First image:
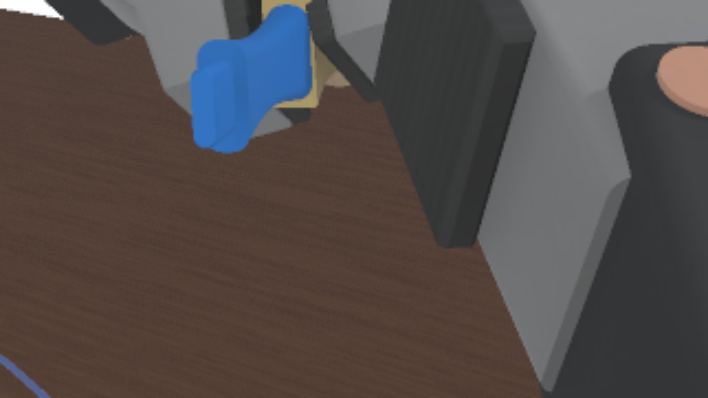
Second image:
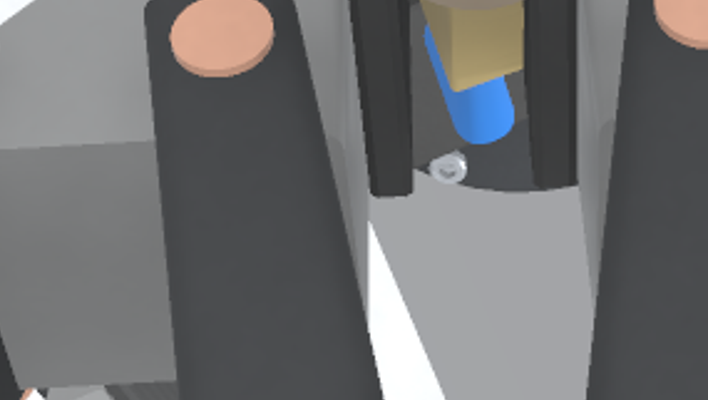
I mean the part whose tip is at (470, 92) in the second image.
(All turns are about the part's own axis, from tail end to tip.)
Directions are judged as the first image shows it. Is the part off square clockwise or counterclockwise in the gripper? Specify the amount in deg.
Clockwise, 16 deg

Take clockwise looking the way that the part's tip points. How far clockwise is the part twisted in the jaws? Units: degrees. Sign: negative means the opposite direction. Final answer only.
-16
